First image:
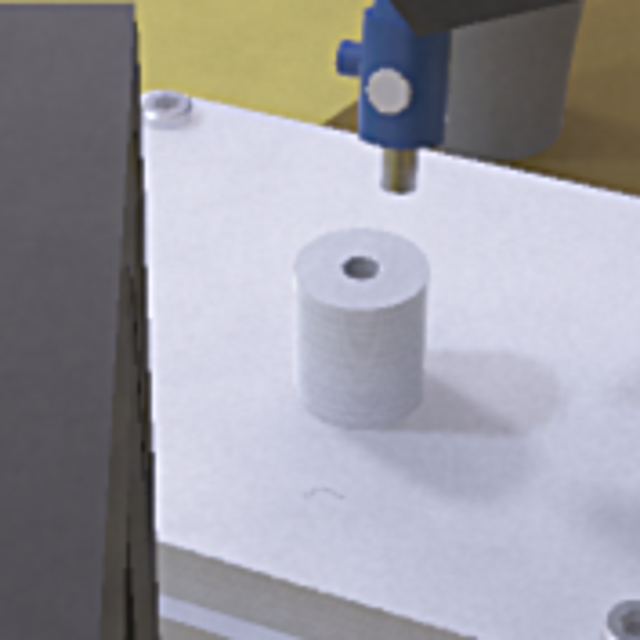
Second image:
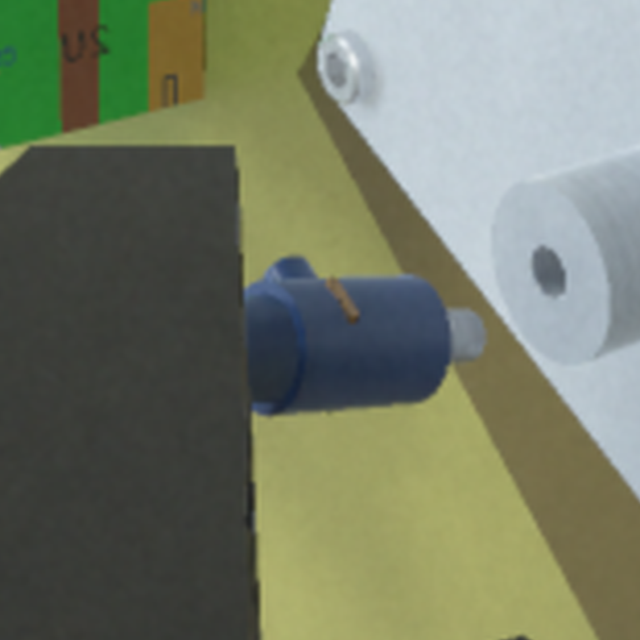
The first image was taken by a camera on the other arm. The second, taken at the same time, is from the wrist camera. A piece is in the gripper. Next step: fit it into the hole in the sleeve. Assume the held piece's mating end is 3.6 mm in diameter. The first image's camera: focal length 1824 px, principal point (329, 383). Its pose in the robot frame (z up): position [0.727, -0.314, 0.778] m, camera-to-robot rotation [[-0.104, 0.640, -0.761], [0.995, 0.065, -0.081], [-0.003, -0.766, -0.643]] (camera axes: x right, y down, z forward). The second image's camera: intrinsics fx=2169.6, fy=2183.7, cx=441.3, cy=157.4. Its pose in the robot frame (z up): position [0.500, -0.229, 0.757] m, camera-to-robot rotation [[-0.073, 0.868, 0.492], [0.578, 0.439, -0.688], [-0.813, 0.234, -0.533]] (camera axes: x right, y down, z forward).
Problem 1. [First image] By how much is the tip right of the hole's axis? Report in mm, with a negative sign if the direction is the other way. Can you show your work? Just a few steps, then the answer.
Tip at (398, 188), hole at (361, 267)
Gap along the axis ≈ 9.6 mm
Pushed straight in, it lands at (396, 269)
Its miss has a component of 35.2 px right
Scale that way ≈ 10.1 px/mm
Offset = 35.2 / 10.1 = 3.5 mm
Answer: 3.5

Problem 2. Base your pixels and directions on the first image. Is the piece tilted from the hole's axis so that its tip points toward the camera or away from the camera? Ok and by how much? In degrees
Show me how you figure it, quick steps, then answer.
Tip at (398, 188)
10 mm back along its center line: (404, 86)
If it were straight, that would be at (401, 98)
The difference has a component of 15.3 px away from the camera
At about 5.62 px/mm, that's 15.3 / 5.62 = 2.7 mm
Its rear end leans asin(2.7 / 10) = 16° that way, so its tip points toward the camera
Answer: Toward, 16°

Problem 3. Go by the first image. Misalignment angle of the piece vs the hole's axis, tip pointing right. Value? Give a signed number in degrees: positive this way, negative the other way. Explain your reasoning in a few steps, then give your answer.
Tip at (398, 188)
10 mm back along its center line: (404, 86)
If it were straight, that would be at (401, 98)
The difference has a component of 3.5 px right
At about 10.79 px/mm, that's 3.5 / 10.79 = 0.3 mm
Its rear end leans asin(0.3 / 10) = 2° that way, so its tip points left
Answer: -2
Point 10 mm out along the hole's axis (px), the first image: (362, 183)
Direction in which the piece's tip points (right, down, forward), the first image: [-0.04, 0.91, 0.41]
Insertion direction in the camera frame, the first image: [0.00, 0.77, 0.64]
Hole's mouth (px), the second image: (548, 273)
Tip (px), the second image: (468, 335)
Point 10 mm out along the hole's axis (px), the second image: (433, 312)
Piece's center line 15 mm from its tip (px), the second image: (289, 346)
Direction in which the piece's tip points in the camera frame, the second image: [0.75, 0.01, 0.66]
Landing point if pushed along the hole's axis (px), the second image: (579, 297)
